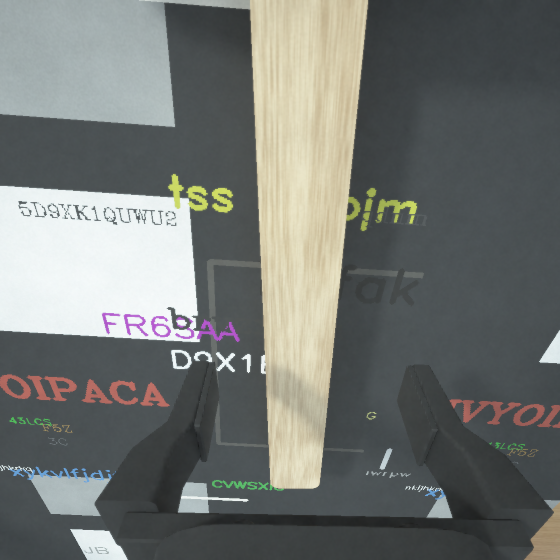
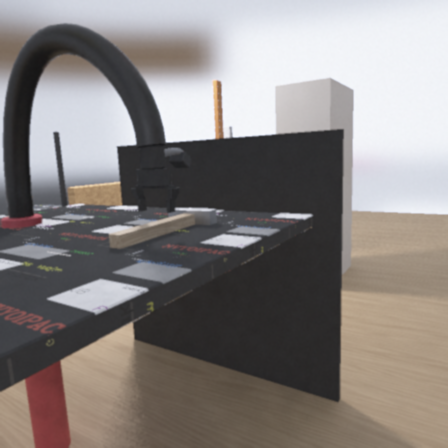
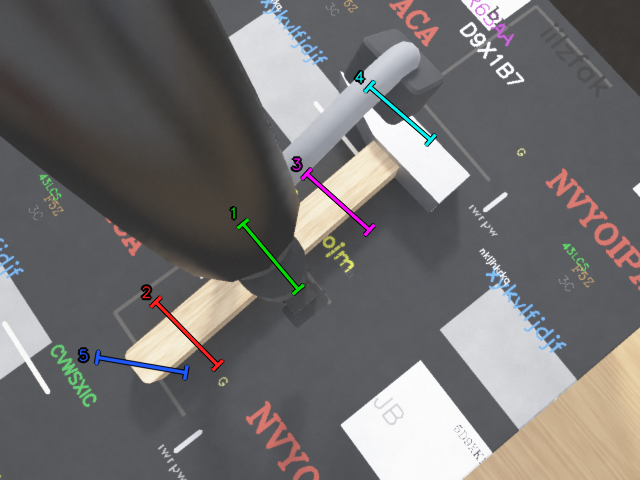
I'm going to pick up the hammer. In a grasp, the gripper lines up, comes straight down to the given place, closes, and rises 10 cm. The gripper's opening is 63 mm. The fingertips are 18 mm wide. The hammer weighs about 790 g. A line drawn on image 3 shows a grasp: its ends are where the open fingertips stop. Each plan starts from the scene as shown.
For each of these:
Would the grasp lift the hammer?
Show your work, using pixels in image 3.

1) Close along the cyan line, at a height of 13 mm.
Open fingertips: (369, 86) and (430, 139)
Way in: a finger hits the hammer at (431, 136).
Answer: No

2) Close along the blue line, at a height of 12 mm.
Open fingertips: (97, 357) and (185, 372)
Way in: clear.
The fingers overlap it by 11 mm from their tips.
They meet a corner or a slope.
That's too steep for friction to hold.
Answer: No
